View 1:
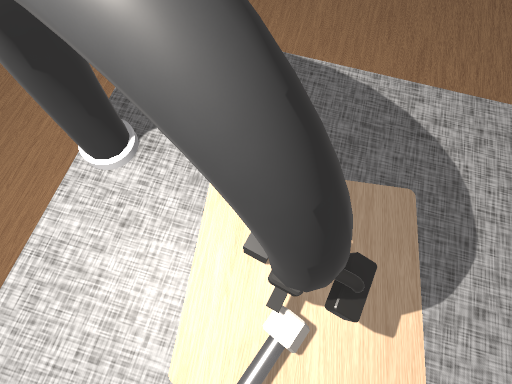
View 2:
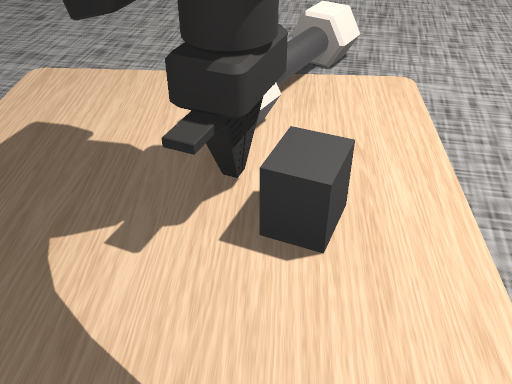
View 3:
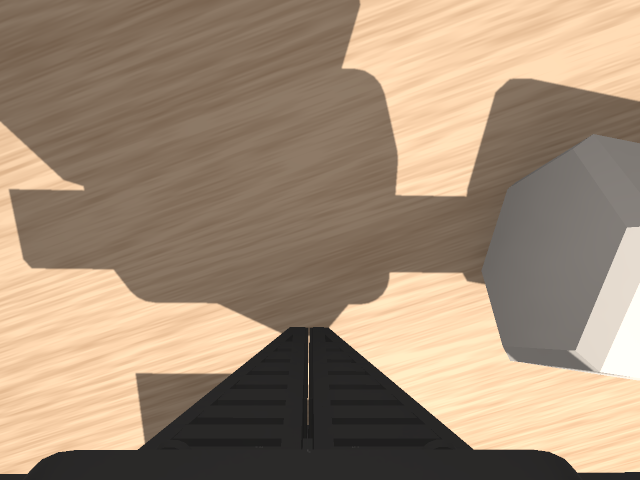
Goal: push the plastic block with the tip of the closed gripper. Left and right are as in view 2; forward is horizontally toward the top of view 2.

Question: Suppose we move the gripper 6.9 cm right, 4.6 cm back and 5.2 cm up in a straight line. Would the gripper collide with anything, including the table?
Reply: Yes.
